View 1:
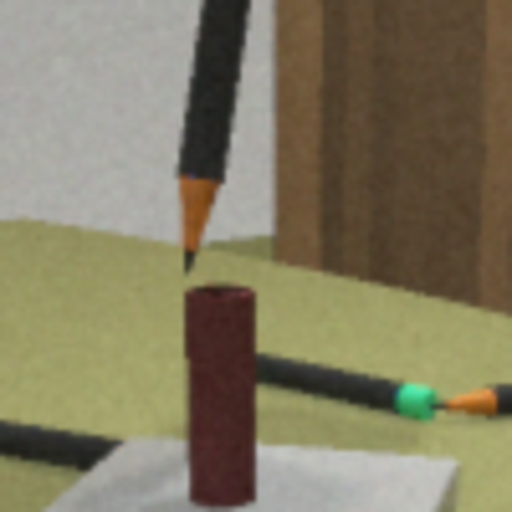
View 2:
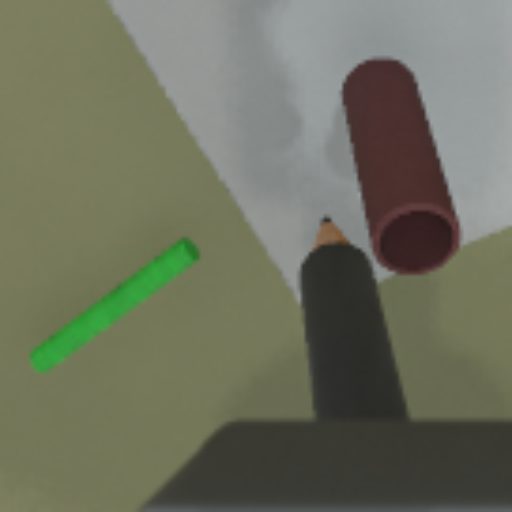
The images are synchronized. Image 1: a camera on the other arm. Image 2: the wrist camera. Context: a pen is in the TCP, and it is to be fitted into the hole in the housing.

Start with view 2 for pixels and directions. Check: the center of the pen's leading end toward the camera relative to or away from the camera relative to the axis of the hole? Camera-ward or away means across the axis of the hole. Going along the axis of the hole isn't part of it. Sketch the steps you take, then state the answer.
View 2: leading end at [326, 219], hole at [416, 241]
View 1: leading end at [187, 273], hole at [219, 290]
Let g be the gap along the axis, d the offset away from view 2's camera, and s the offset to the right in view 2
s ≈ -14.0 mm
In view 2 it looks -7.0 mm out along the axis: 0.64 g + 0.77 d + 0.04 s = -7.0
In view 1 it looks 4.1 mm out along the axis: 0.98 g - 0.16 d - 0.09 s = 4.1
Solving: g = 1.3 mm, d = -9.5 mm
Final answer: Toward
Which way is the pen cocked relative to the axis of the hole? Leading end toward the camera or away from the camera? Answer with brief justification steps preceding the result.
Leading end at [326, 219]
50 mm back along its center line: [353, 373]
If it were straight, that would be at [362, 455]
The difference has a component of 71.8 px toward the camera
At about 5.63 px/mm, that's 71.8 / 5.63 = 12.8 mm
Its back end leans asin(12.8 / 50) = 15° that way, so its leading end points away from the camera
Final answer: Away
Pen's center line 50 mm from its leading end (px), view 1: [217, 62]
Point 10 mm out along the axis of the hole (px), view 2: [426, 279]
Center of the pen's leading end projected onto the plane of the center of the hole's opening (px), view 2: [325, 214]
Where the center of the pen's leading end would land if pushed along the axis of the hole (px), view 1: [187, 279]
